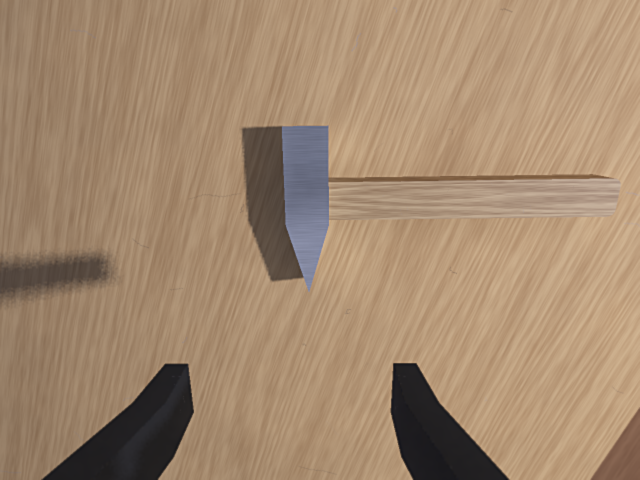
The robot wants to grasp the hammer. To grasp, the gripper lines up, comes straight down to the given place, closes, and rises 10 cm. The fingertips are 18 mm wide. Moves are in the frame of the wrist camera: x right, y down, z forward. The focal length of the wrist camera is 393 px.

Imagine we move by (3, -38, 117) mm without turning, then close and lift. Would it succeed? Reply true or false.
false
